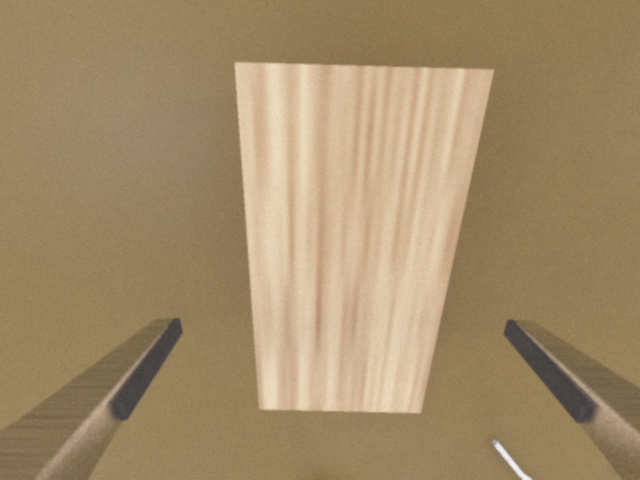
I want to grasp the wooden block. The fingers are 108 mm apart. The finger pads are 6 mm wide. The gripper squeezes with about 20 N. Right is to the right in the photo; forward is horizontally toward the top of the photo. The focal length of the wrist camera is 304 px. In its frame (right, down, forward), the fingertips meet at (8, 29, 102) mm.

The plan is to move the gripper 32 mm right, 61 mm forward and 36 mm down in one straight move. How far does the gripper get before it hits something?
About 60 mm
